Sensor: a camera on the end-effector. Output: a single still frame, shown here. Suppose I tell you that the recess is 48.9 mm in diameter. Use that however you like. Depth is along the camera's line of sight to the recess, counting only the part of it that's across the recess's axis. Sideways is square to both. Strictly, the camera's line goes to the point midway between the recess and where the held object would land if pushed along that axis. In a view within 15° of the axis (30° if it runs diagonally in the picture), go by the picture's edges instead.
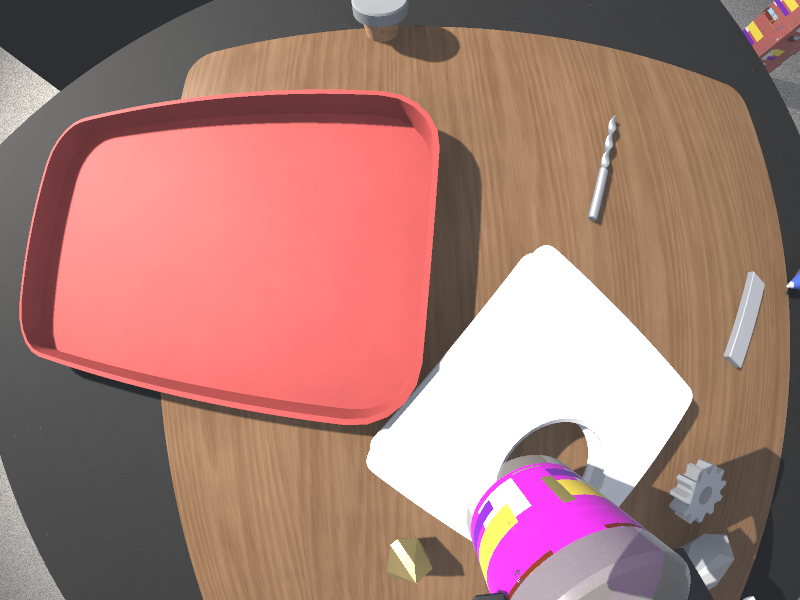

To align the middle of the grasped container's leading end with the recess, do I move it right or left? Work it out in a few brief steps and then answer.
Leading end at (523, 507), recess at (557, 480)
Gap along the axis ≈ 10.0 mm
Pushed straight in, it lands at (516, 496)
Its miss has a component of 42.1 px left
Scale that way ≈ 2.51 px/mm
Offset = 42.1 / 2.51 = 16.8 mm
=> right

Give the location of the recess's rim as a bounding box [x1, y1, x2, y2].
[500, 423, 608, 530]

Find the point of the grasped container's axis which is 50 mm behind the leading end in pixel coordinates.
(577, 583)

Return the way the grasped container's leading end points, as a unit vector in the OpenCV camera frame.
[0.00, 0.07, 1.00]

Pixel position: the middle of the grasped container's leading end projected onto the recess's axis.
(567, 489)

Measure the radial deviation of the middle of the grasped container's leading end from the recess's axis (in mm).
18.3 mm
